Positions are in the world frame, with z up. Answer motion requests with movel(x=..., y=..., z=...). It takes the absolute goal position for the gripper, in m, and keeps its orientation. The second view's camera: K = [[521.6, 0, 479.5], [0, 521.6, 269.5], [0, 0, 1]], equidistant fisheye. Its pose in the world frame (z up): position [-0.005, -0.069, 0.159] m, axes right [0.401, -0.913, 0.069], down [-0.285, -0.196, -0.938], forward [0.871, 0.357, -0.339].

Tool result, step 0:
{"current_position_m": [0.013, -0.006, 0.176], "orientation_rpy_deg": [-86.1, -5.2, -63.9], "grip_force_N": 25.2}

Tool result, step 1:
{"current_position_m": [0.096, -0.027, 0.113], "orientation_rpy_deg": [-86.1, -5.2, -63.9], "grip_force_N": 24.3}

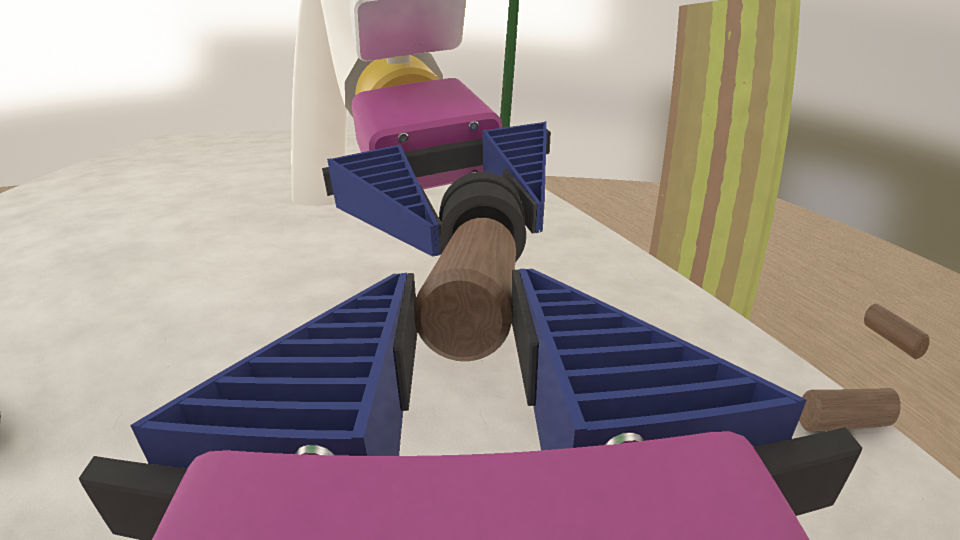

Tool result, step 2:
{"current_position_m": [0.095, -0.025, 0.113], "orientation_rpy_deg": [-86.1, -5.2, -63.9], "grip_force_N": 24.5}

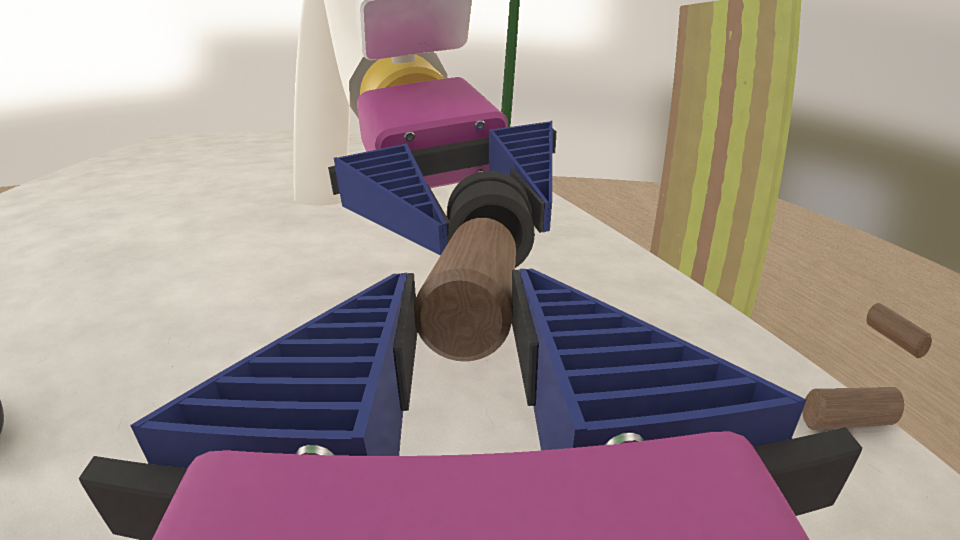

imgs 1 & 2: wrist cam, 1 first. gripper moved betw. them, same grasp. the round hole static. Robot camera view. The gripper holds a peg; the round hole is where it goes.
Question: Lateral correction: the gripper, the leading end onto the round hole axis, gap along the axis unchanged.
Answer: movel(x=0.097, y=-0.028, z=0.112)

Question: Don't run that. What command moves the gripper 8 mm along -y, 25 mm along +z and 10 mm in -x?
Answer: movel(x=0.085, y=-0.033, z=0.138)

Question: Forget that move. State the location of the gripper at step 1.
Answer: [0.096, -0.027, 0.113]
